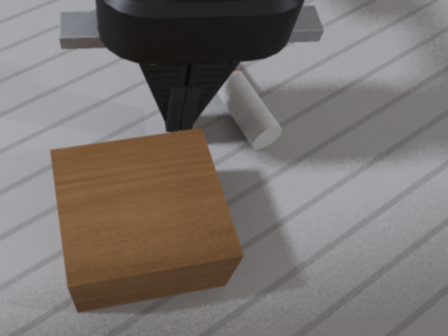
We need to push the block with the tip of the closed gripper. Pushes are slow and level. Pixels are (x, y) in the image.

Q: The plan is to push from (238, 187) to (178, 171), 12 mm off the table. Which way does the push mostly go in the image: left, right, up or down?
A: left

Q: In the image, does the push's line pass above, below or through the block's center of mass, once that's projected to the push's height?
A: Above it

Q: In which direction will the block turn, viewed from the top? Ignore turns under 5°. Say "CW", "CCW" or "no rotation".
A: CCW
